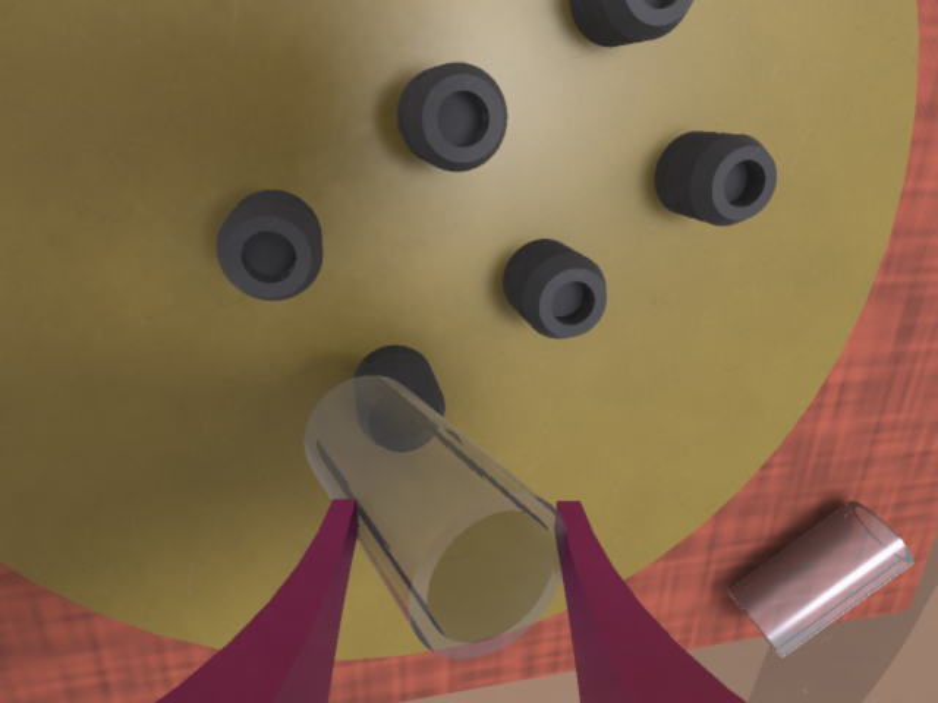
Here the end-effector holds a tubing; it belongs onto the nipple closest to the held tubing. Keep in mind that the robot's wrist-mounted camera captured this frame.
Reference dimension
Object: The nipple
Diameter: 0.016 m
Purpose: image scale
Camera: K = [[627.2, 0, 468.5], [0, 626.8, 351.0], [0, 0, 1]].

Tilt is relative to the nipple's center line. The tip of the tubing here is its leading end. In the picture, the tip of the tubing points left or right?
left
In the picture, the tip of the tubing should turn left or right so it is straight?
right
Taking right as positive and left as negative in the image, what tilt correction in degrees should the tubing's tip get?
16°
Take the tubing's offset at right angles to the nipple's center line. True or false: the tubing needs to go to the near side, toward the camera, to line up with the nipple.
False
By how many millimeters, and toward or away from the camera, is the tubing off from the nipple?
1 mm toward the camera.
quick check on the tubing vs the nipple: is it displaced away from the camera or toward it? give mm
toward the camera, 1 mm
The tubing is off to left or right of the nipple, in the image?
Left
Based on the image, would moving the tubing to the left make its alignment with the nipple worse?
Yes
